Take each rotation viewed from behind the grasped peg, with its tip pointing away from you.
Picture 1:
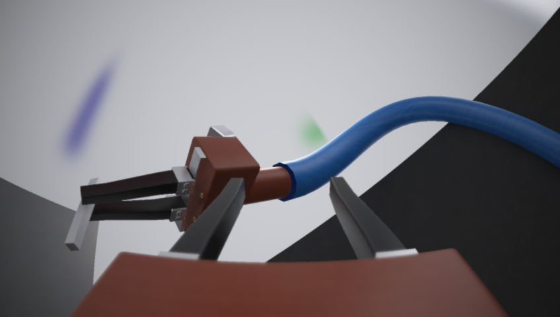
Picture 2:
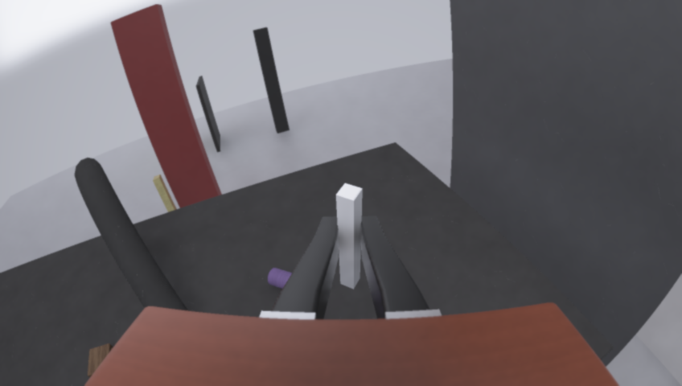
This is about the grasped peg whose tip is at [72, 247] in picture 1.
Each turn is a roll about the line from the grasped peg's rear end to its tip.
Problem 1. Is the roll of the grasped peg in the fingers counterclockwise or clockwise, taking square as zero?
clockwise

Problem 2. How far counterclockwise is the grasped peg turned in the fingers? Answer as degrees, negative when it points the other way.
-27

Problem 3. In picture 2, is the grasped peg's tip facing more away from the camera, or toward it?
away
